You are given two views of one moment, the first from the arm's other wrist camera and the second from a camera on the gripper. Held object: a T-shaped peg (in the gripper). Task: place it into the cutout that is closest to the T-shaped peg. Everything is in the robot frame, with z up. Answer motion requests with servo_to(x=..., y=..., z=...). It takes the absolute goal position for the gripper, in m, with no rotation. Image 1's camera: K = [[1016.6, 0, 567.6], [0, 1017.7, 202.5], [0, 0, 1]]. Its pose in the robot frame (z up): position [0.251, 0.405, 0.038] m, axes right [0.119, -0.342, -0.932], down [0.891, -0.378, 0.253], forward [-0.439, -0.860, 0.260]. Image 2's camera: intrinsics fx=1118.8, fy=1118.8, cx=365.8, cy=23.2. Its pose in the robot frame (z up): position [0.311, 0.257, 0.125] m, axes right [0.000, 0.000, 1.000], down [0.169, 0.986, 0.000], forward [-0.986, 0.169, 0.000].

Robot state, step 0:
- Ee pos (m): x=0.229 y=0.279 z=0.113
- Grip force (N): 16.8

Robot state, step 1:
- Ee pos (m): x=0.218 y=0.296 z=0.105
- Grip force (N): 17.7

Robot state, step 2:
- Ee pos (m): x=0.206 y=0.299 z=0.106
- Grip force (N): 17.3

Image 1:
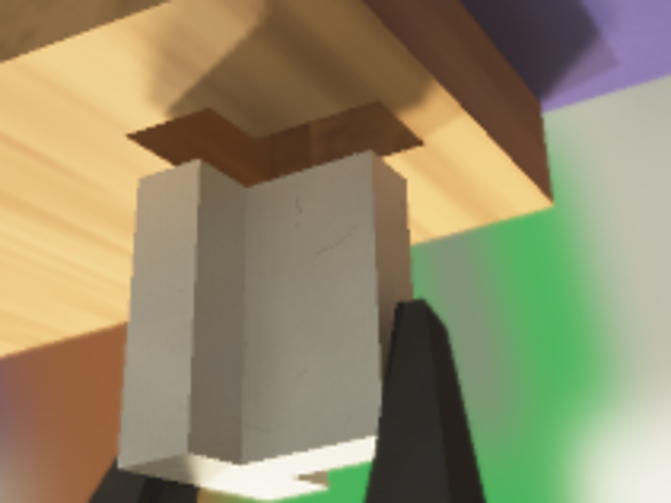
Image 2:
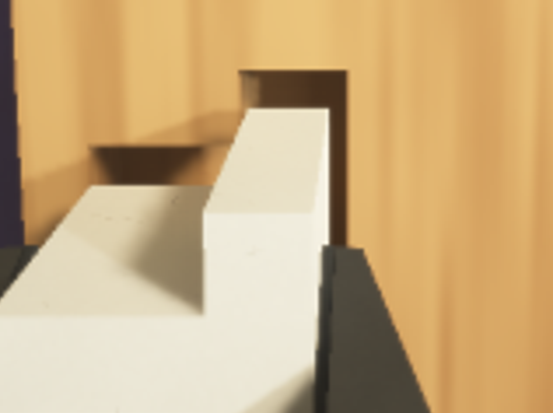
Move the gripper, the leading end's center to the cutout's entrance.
servo_to(x=0.200, y=0.298, z=0.106)
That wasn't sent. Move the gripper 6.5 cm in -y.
servo_to(x=0.206, y=0.234, z=0.106)
